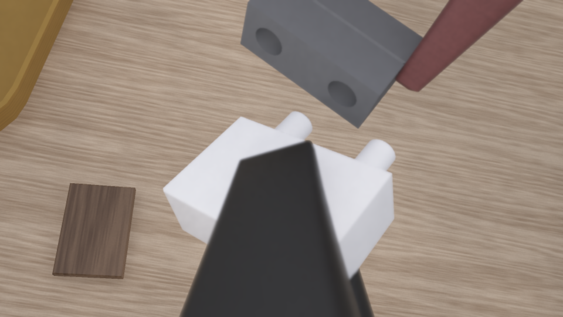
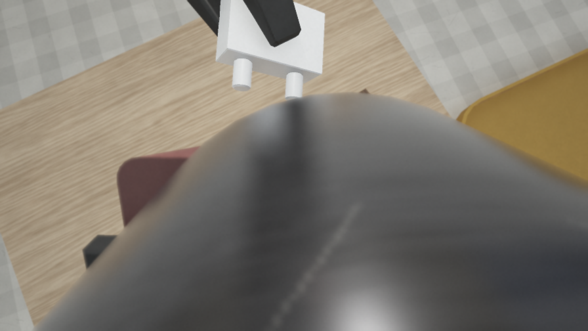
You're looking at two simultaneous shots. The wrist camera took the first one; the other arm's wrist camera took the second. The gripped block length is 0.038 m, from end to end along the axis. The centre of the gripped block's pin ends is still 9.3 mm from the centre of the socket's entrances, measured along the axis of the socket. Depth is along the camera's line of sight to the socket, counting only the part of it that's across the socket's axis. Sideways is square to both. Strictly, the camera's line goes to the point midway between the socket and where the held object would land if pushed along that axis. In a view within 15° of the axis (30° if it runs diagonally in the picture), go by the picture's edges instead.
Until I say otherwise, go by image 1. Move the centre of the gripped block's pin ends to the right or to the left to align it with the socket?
left

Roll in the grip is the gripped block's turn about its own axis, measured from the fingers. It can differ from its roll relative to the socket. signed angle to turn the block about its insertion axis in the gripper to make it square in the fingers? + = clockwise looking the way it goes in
-9°

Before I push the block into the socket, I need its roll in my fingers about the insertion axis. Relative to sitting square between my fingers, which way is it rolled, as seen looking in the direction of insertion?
Clockwise

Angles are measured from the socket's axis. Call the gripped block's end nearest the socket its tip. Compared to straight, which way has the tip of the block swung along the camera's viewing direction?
Away from the camera

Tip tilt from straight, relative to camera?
3° away from the camera.

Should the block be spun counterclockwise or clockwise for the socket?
Clockwise

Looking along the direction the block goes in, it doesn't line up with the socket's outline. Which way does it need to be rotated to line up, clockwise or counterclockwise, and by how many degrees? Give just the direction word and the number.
clockwise 28
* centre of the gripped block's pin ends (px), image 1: (340, 135)
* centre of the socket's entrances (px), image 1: (304, 67)
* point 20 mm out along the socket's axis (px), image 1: (257, 119)
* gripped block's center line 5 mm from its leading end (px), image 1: (329, 147)
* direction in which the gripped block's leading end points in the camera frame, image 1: [0.60, -0.63, 0.50]
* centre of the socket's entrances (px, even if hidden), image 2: (312, 117)
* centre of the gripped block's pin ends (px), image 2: (268, 94)
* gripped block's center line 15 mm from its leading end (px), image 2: (270, 59)
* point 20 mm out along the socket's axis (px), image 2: (312, 69)
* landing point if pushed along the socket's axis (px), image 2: (267, 117)
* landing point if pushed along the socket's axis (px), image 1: (360, 110)
